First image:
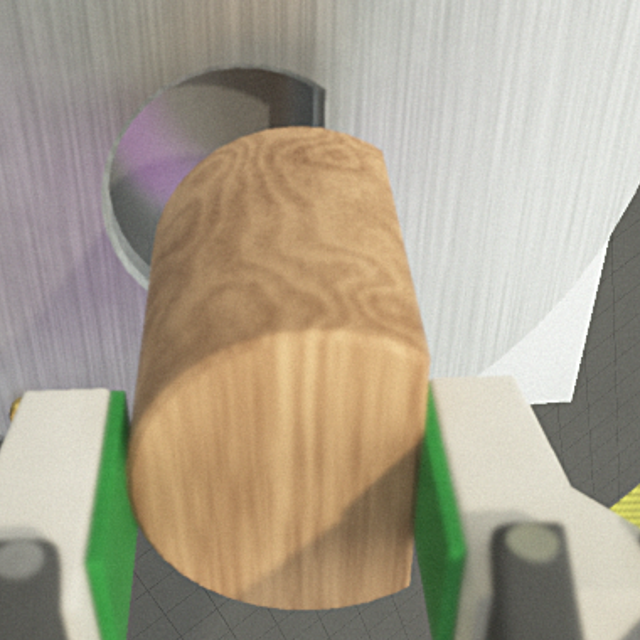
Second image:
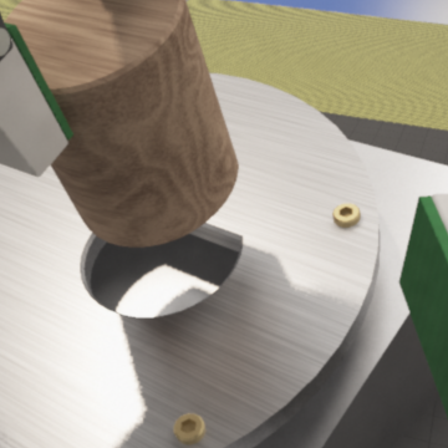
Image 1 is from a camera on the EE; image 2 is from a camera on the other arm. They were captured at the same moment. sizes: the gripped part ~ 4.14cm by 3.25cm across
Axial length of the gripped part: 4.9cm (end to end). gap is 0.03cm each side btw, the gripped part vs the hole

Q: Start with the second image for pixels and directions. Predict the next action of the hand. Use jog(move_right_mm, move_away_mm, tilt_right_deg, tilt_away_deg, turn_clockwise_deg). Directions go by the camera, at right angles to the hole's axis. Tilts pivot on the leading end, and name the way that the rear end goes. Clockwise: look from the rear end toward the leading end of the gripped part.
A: jog(-5.2, -3.9, 3, 3, 1)
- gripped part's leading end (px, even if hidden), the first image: (295, 262)
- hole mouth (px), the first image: (241, 203)
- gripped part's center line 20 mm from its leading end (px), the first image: (301, 340)
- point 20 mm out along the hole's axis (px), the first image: (251, 268)
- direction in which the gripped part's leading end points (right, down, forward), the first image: [-0.02, -0.67, 0.74]
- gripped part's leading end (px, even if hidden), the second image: (157, 182)
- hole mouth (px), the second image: (159, 249)
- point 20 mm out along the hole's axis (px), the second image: (139, 195)
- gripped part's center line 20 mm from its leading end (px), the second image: (131, 123)
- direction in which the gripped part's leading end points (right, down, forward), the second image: [0.30, 0.57, 0.77]
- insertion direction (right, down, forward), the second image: [0.26, 0.62, 0.74]
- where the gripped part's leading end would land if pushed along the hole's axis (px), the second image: (175, 232)
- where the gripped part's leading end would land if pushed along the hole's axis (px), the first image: (282, 202)
